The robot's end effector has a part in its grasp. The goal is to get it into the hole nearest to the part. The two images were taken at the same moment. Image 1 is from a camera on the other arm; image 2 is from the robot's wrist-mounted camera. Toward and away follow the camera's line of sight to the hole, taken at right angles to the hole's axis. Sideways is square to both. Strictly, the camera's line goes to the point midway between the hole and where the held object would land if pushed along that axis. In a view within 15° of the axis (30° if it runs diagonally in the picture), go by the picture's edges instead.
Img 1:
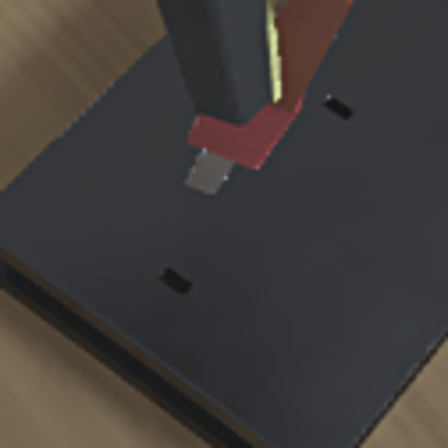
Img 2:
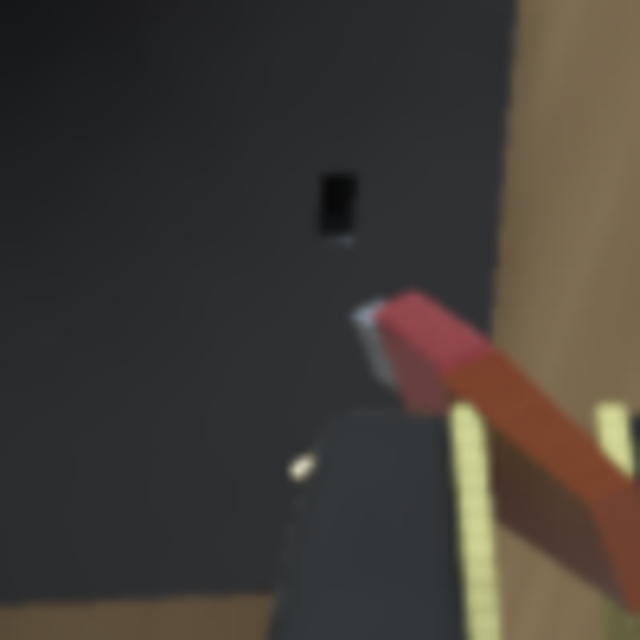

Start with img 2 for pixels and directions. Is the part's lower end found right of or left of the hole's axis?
Left

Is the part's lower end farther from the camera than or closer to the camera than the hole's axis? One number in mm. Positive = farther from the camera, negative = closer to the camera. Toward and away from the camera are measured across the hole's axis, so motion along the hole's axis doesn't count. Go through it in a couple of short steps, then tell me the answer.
Img 2: tip at [379, 339], hole at [338, 206]
Img 1: tip at [201, 183], hole at [175, 280]
Let g be the gap along the axis, d the offset away from img 2's camera, and s the offset to the right in img 2
s ≈ -2.0 mm
In img 2 it looks 8.4 mm out along the axis: 0.4 g + 0.92 d + 0.01 s = 8.4
In img 1 it looks 13.6 mm out along the axis: 0.46 g + 0.04 d - 0.89 s = 13.6
Solving: g = 25.9 mm, d = -2.1 mm
Answer: -2.1

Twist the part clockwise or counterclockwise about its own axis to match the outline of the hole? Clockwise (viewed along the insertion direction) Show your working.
Across its tip, its midline runs from [364, 345] to [394, 332]
Matched to the hole, that would run from [363, 339] to [395, 338]
So it's rolled about 22° counterclockwise
Answer: Clockwise

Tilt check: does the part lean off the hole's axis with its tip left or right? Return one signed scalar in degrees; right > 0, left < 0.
-6

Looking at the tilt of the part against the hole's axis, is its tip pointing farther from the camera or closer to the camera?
Farther

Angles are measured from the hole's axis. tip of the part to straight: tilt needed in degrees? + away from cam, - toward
-11°
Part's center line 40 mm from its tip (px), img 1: [291, 43]
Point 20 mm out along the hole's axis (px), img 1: [182, 215]
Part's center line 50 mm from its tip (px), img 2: [616, 533]
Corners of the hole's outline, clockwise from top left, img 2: [321, 173], [358, 173], [354, 238], [318, 238]
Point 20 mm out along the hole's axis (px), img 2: [400, 312]
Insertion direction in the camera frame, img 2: [-0.18, -0.38, 0.91]
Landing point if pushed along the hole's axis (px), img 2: [301, 196]
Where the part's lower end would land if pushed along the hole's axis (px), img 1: [190, 271]

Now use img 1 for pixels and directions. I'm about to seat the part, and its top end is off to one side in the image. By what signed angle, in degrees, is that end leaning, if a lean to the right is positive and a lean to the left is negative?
11°

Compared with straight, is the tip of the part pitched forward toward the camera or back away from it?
The tip is pitched back away from the camera.
